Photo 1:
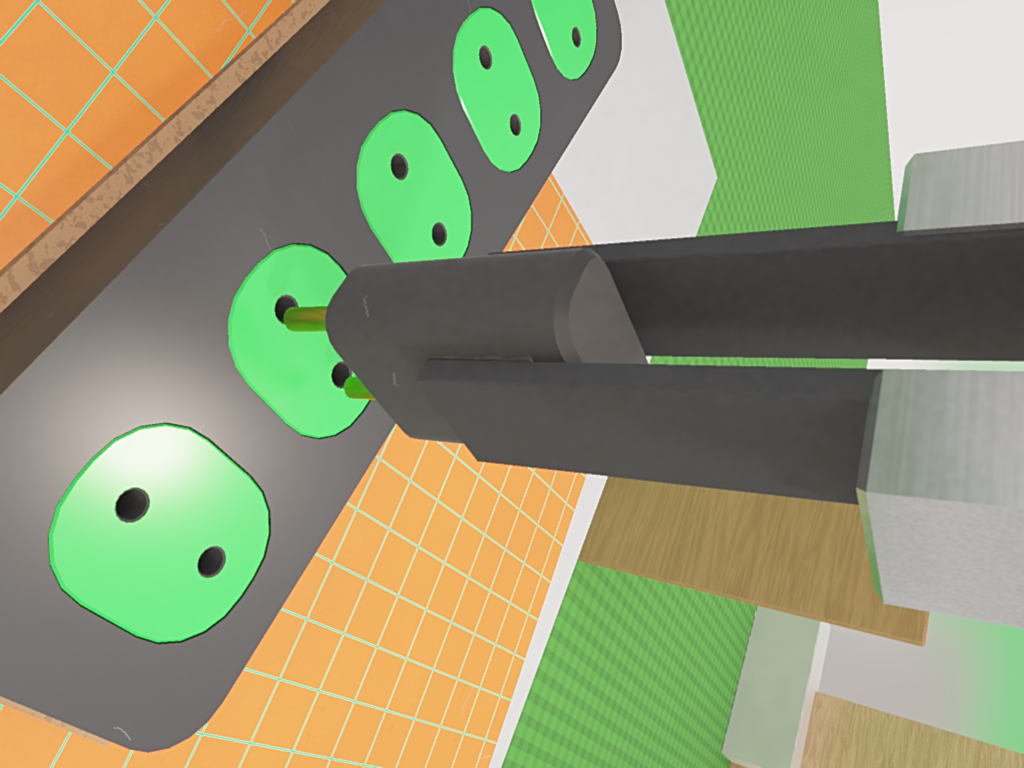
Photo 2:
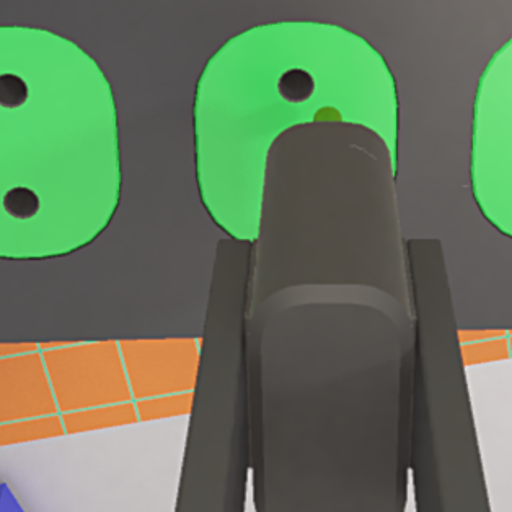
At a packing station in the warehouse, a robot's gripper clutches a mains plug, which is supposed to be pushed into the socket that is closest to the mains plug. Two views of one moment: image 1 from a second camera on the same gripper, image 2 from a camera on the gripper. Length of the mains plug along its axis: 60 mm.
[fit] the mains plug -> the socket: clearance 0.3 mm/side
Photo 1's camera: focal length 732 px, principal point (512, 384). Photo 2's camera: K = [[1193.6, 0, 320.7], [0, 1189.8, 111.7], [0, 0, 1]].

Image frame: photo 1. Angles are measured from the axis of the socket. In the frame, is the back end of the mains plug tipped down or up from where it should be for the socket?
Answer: up
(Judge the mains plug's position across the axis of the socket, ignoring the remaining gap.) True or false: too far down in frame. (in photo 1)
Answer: True
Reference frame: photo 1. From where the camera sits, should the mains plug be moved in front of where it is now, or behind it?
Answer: behind
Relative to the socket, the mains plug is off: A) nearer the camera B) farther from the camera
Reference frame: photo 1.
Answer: A
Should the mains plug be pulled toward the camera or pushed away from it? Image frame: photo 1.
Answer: pushed
